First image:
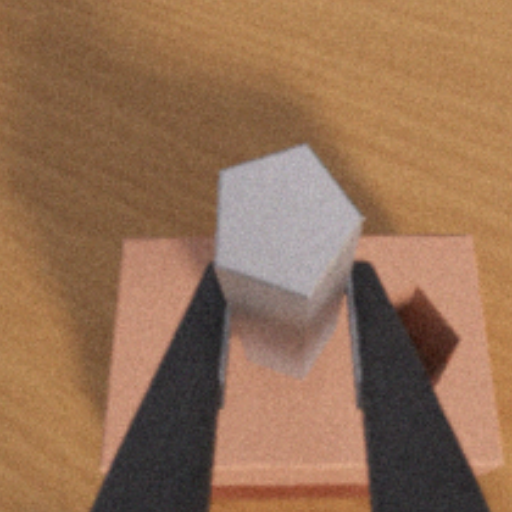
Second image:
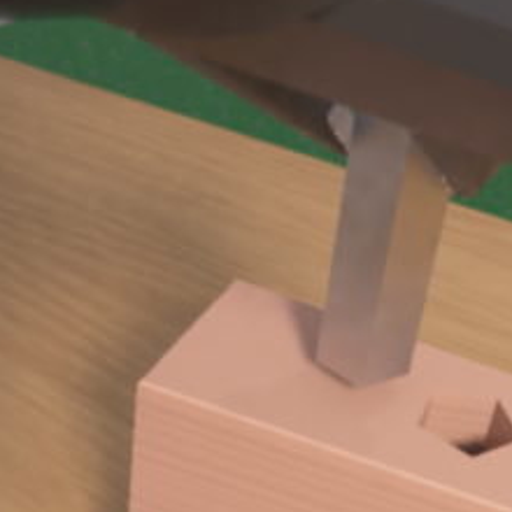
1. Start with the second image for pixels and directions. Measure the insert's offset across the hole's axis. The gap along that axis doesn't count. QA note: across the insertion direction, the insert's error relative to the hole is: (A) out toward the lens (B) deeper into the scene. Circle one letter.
B
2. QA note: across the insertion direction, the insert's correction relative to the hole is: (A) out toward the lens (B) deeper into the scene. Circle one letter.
A
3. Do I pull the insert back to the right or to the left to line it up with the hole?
right
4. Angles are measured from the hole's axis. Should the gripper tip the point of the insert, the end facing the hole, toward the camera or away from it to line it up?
Toward the camera
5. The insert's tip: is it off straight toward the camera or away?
Away, by 2.7°.
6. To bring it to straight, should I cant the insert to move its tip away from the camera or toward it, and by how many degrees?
Tip toward the camera, 2.7°
